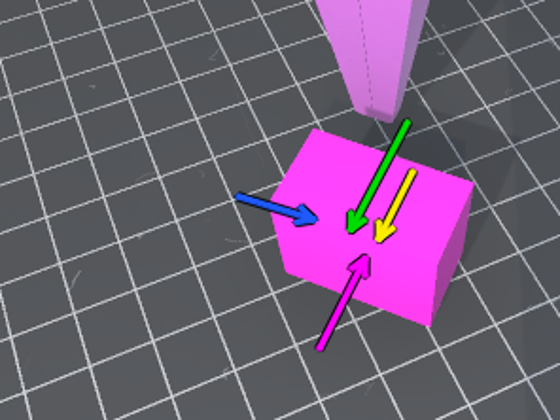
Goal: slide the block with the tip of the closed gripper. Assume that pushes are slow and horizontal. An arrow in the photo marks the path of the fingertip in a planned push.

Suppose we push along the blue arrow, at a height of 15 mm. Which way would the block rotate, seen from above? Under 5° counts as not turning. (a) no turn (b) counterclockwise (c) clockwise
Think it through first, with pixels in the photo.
The push goes from [238, 196] to [313, 219].
In the photo, it goes mostly right.
The center of mass is at [373, 230]. Projected to the push's height, it's at [373, 238].
The push's line passes through the center of mass.
Pushing right, through the center of mass, slides it with almost no turn.
Answer: a
